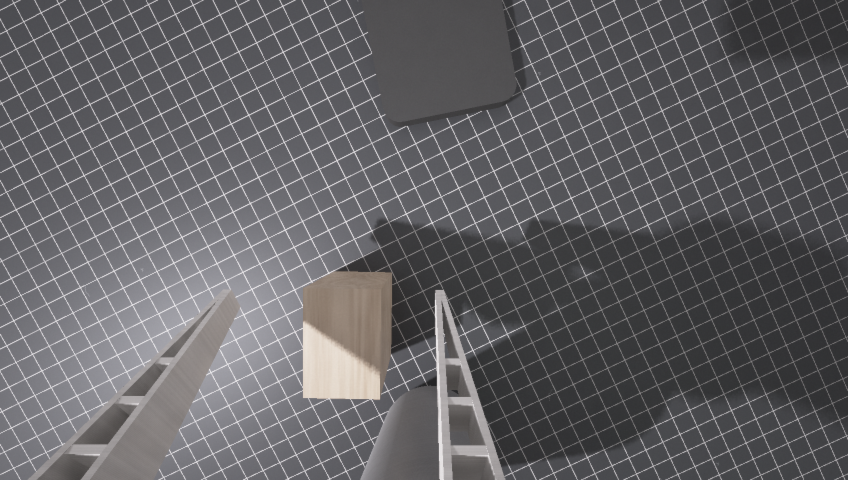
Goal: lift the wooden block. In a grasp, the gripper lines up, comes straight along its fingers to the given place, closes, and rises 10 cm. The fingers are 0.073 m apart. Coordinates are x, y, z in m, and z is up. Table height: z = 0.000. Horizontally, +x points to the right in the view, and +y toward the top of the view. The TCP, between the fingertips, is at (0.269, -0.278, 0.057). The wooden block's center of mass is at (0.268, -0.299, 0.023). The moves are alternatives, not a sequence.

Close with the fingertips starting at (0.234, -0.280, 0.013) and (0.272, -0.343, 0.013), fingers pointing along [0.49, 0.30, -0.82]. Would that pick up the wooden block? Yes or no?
No

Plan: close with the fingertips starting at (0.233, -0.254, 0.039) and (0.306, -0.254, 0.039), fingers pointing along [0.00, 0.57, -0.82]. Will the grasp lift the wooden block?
No.
